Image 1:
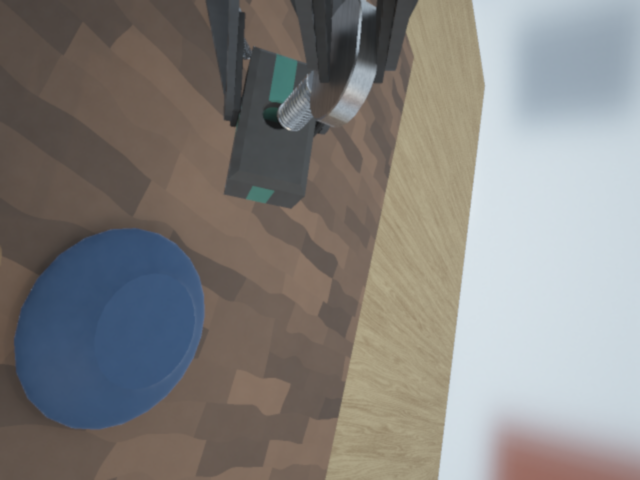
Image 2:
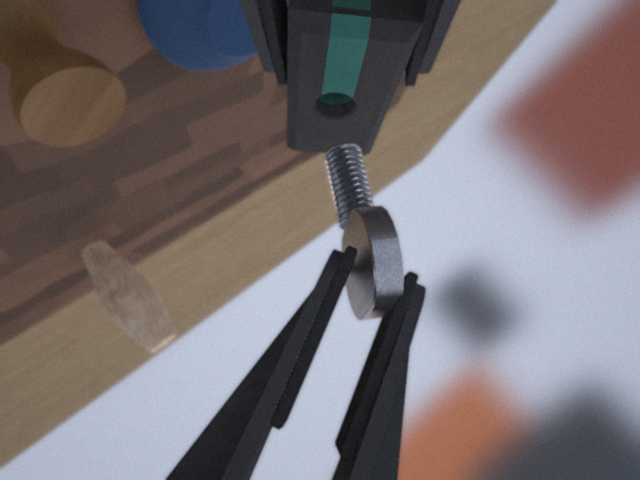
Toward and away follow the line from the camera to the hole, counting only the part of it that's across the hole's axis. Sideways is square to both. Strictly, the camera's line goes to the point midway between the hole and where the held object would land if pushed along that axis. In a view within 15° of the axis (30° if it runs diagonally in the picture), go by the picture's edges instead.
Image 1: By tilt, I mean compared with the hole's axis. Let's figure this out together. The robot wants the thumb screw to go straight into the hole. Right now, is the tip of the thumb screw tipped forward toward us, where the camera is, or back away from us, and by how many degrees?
Forward toward us, 7.5 degrees.

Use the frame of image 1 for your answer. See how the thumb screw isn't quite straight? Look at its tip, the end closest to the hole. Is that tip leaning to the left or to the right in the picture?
Left

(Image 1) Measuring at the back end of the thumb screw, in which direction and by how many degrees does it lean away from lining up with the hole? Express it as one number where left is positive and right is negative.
-9.6°

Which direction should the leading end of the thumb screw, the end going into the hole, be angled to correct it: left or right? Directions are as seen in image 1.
right

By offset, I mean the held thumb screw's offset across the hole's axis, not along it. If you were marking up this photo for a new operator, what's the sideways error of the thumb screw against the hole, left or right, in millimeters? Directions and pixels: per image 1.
Right, 3.5 mm

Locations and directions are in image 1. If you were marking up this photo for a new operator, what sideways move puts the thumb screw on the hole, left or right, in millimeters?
Left, 3.5 mm

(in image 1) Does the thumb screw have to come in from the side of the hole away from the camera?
No

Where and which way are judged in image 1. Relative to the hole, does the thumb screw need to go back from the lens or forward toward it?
Back from the lens, 3.4 mm.

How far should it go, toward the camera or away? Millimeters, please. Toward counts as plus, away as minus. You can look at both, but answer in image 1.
-3.4 mm
